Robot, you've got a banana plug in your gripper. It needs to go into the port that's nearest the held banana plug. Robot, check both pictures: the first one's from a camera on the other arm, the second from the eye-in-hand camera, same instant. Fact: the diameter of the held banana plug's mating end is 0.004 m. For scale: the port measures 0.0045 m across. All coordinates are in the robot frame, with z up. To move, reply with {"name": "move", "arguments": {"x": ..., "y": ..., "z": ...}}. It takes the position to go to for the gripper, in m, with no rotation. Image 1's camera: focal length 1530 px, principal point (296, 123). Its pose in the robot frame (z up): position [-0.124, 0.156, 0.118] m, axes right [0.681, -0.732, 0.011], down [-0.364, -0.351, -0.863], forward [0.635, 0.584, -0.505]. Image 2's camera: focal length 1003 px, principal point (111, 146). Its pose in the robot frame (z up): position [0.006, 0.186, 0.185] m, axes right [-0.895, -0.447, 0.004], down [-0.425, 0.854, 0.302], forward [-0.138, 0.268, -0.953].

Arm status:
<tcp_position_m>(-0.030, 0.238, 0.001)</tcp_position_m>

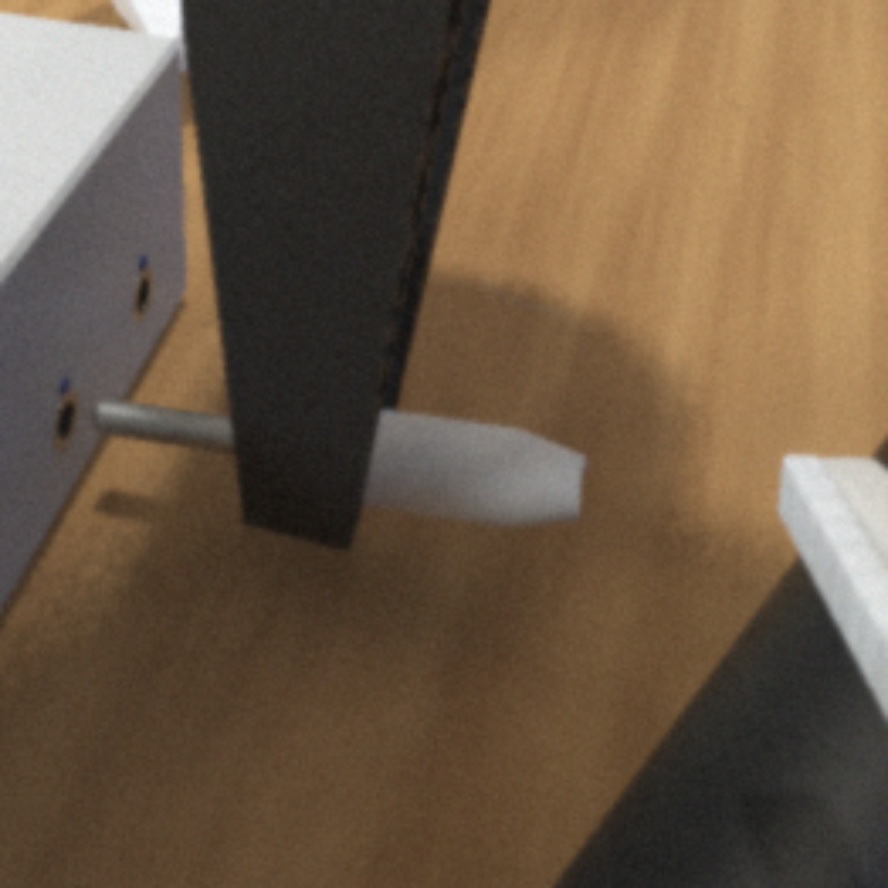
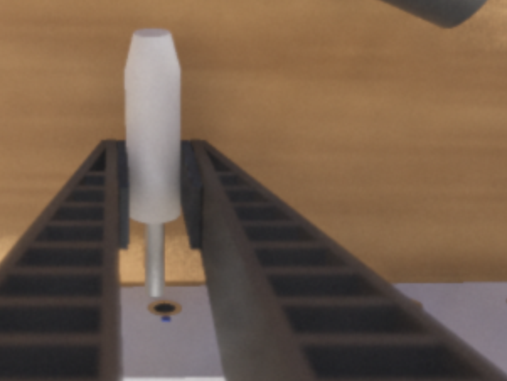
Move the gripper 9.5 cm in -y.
{"name": "move", "arguments": {"x": -0.030, "y": 0.143, "z": 0.001}}
